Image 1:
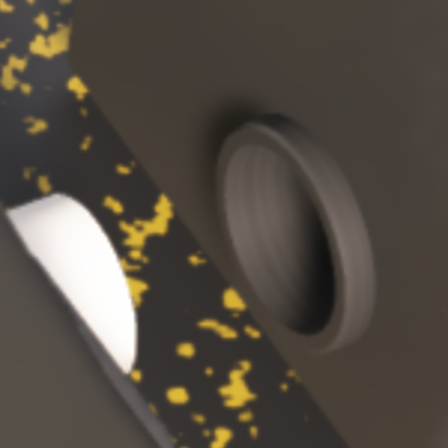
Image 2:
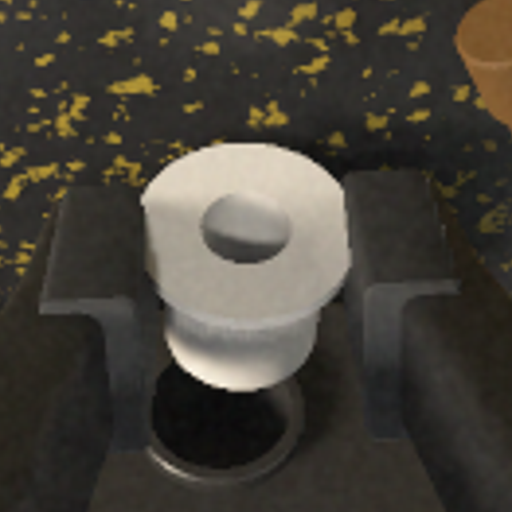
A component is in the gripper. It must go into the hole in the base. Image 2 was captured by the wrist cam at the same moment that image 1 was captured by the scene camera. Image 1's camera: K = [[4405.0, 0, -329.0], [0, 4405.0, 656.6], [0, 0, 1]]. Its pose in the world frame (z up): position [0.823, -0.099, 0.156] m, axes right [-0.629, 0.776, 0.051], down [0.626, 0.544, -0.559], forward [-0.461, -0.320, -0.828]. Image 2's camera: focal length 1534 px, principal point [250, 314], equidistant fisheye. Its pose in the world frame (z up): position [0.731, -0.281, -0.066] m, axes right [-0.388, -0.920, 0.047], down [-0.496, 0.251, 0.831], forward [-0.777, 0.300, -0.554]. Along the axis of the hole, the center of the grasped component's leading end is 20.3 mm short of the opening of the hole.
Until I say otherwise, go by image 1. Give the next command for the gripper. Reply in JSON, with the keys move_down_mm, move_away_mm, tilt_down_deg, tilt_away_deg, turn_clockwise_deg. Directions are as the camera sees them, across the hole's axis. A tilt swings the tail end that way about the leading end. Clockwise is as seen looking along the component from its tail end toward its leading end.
{"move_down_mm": 2.4, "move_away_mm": -1.3, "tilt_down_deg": 1, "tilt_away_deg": -1, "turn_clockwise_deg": 0}
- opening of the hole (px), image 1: [279, 240]
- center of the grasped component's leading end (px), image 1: [84, 289]
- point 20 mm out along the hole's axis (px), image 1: [101, 309]
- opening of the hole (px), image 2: [219, 406]
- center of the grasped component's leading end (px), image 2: [240, 325]
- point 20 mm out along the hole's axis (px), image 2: [218, 326]
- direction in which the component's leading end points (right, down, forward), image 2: [-0.03, 0.56, 0.83]
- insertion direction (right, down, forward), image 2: [-0.01, 0.56, 0.83]
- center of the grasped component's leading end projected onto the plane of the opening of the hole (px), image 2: [239, 406]
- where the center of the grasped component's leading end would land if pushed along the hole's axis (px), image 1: [264, 219]
